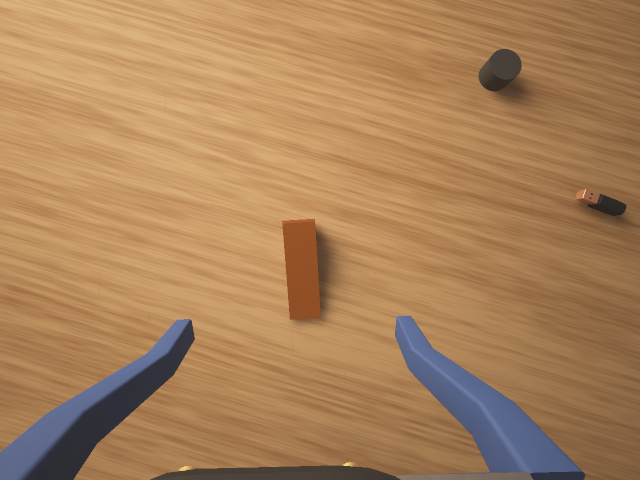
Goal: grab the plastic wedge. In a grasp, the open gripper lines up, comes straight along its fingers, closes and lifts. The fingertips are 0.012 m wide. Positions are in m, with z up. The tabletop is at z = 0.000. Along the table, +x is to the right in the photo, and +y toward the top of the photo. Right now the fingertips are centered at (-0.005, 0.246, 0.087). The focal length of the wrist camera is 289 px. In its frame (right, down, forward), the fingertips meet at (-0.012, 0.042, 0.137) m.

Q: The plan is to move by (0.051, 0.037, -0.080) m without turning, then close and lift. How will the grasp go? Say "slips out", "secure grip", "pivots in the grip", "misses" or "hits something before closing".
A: hits something before closing

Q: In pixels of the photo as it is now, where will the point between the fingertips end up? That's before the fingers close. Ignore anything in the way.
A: (369, 255)

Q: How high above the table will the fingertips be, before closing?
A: 0.007 m
